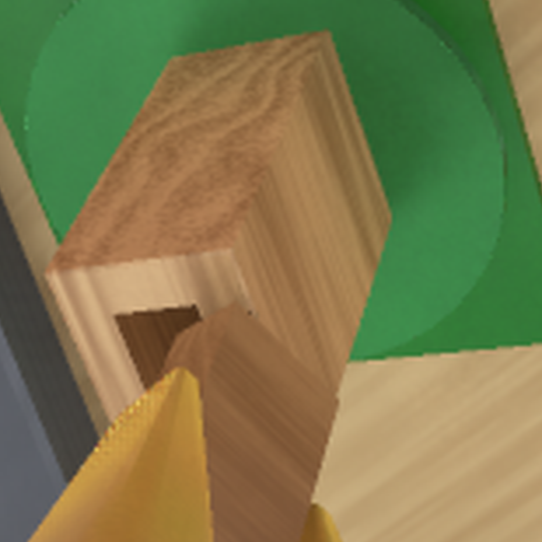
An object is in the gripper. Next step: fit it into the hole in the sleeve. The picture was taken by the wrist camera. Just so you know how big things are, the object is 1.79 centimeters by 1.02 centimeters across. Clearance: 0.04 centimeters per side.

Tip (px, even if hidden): (259, 362)
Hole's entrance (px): (179, 371)
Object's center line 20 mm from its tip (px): (215, 488)
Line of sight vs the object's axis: 46°
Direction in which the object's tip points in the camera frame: [0.27, -0.55, 0.79]
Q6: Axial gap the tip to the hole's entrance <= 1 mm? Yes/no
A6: Yes
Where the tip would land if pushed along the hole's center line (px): (261, 358)
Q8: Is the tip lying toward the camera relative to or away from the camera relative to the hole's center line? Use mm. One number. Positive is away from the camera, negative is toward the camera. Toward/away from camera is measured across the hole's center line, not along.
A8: -7.1
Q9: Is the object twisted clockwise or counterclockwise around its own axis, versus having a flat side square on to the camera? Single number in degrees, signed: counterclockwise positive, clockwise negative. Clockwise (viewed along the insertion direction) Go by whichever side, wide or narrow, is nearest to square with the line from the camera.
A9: -32
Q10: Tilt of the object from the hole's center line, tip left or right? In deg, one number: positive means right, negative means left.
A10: -1
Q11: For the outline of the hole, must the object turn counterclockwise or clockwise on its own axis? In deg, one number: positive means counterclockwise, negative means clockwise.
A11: -24
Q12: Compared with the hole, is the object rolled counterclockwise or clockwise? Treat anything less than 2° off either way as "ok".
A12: Counterclockwise
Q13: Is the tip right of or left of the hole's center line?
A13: Right
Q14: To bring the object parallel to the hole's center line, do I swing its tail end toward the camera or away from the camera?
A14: Toward
